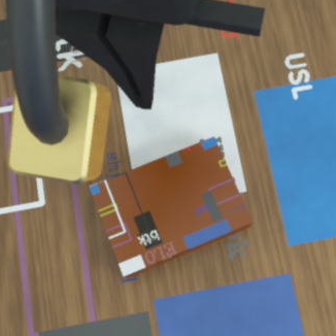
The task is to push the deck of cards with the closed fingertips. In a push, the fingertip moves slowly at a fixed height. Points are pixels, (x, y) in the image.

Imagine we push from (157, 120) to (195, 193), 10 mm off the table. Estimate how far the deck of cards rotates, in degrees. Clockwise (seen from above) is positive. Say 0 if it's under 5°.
30

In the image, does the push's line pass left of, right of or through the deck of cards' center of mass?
Right of it

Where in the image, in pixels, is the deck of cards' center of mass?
(171, 207)

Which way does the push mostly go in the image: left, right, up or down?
down
